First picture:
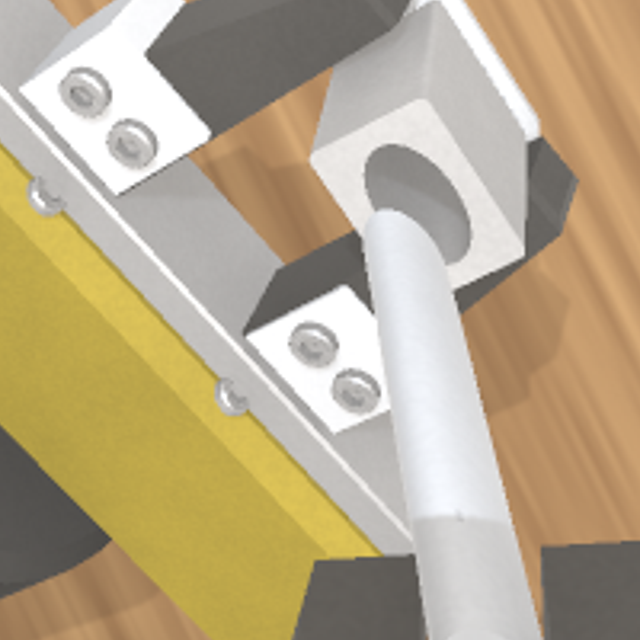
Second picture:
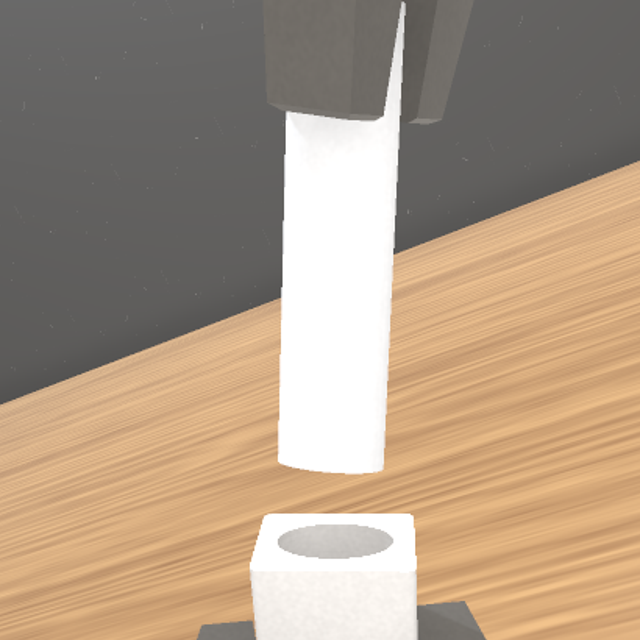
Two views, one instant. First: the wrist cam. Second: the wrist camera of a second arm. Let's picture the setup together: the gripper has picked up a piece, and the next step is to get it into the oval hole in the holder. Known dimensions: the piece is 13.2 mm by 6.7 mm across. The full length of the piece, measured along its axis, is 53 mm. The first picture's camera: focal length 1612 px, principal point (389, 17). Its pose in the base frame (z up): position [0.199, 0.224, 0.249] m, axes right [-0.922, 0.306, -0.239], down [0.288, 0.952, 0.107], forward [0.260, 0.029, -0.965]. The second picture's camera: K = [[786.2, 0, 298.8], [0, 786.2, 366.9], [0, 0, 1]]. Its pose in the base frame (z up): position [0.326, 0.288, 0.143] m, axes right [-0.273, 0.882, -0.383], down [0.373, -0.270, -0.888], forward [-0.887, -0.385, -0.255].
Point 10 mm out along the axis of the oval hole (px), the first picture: (411, 259)
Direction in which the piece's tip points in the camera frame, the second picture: [-0.03, 0.99, 0.17]
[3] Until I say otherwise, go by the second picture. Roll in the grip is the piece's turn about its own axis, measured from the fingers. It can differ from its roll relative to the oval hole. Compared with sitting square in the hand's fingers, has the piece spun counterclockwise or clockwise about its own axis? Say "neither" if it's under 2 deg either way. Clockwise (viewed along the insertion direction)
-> Counterclockwise
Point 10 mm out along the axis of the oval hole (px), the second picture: (331, 470)
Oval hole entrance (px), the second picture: (334, 540)
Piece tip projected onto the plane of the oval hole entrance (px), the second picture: (334, 541)
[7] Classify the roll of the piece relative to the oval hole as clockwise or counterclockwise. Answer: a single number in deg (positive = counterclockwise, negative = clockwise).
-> -6
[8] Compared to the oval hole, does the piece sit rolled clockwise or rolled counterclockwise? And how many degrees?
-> Clockwise, 6 deg
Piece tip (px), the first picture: (407, 266)
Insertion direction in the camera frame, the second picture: [0.06, 0.94, 0.32]
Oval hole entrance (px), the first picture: (418, 205)
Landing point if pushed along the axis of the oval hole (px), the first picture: (415, 206)
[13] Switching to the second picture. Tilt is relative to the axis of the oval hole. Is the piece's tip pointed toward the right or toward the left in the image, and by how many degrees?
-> Toward the left, 5°
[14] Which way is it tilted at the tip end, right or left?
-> left
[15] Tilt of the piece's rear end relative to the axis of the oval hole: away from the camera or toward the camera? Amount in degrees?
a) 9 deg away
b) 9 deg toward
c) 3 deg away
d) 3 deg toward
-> a
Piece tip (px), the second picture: (330, 464)
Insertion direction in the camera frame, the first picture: [0.08, -0.40, 0.92]
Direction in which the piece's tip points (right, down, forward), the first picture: [-0.10, -0.37, 0.92]
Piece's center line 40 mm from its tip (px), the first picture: (469, 559)
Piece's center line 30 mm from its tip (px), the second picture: (338, 217)
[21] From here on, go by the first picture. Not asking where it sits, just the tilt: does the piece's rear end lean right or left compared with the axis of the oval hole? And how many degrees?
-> Right, 10 deg
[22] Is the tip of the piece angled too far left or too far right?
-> Too far left
